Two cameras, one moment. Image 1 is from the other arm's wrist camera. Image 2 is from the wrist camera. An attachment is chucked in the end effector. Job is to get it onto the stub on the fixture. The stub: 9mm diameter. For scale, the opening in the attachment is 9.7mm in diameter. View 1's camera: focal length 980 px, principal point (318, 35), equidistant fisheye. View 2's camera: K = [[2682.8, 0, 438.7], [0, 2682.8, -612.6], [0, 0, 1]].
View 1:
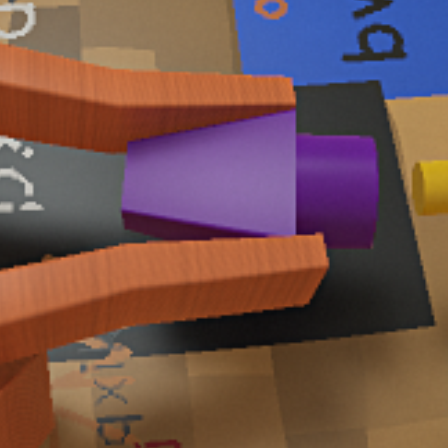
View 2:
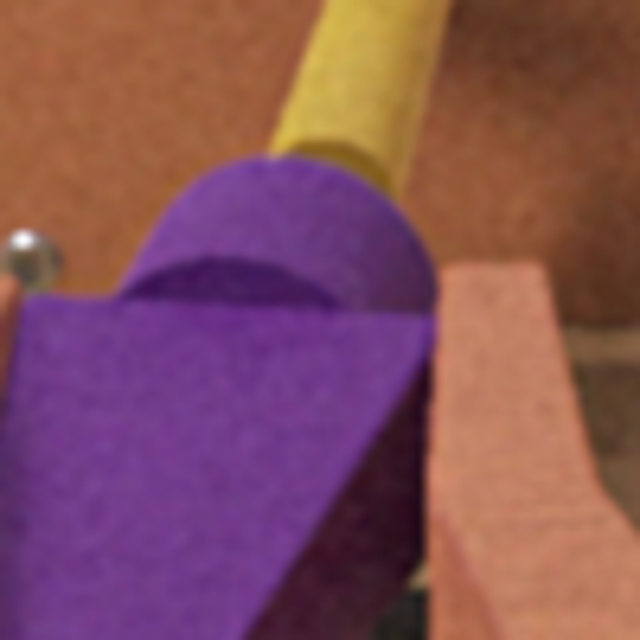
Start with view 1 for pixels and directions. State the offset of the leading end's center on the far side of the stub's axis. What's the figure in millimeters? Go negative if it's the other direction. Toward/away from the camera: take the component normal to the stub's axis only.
3.1

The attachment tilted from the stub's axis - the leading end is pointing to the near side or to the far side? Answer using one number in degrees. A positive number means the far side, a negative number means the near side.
-4

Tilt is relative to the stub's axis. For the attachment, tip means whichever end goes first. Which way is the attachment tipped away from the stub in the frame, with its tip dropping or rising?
dropping
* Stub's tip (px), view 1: (418, 188)
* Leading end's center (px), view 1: (371, 192)
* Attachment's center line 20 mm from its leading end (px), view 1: (251, 189)
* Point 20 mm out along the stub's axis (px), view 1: (298, 194)
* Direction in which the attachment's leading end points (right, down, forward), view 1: [1.00, 0.04, 0.07]
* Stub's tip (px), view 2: (326, 203)
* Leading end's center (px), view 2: (292, 299)
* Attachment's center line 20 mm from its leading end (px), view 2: (206, 480)
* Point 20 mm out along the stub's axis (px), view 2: (278, 355)
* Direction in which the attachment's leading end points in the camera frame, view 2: [0.18, -0.16, 0.97]
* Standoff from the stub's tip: 7.4 mm
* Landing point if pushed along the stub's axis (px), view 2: (309, 246)
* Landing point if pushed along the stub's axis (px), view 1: (413, 190)
